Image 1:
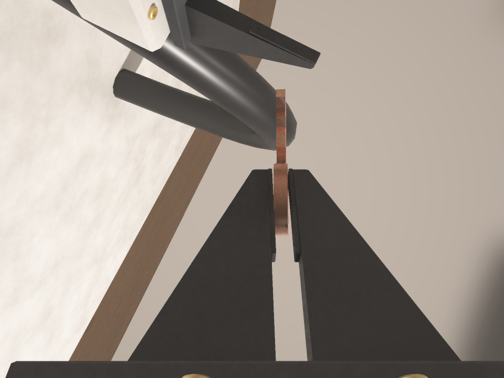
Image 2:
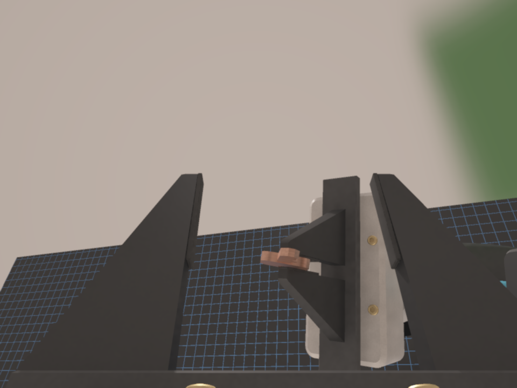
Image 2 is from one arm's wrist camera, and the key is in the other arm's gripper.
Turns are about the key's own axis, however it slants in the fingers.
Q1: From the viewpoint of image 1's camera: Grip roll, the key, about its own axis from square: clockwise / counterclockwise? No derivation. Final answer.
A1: counterclockwise

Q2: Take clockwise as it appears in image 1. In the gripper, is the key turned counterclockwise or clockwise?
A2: counterclockwise
